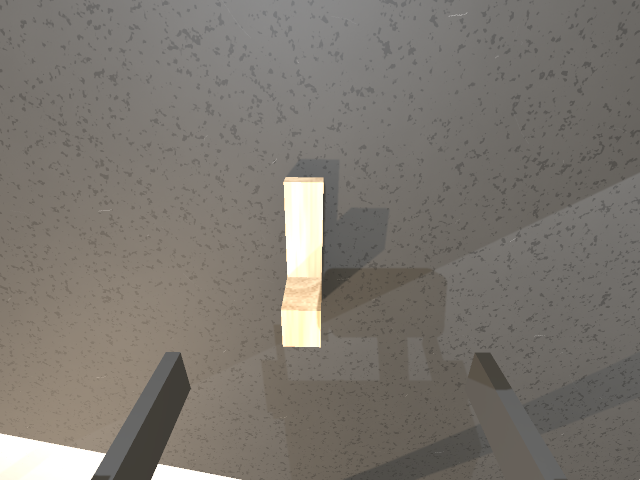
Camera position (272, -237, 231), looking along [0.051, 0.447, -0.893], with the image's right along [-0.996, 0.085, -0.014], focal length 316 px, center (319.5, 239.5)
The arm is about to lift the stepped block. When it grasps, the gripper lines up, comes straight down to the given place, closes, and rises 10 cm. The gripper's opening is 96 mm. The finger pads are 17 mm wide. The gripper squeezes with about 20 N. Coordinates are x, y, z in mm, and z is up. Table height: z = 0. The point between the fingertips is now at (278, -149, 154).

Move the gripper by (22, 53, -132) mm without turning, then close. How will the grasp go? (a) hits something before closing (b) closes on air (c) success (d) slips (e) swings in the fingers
c

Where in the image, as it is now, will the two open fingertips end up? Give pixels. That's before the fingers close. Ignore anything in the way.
(243, 281) and (364, 281)

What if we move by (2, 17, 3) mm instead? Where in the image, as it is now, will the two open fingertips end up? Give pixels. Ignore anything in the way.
(192, 408) and (460, 409)
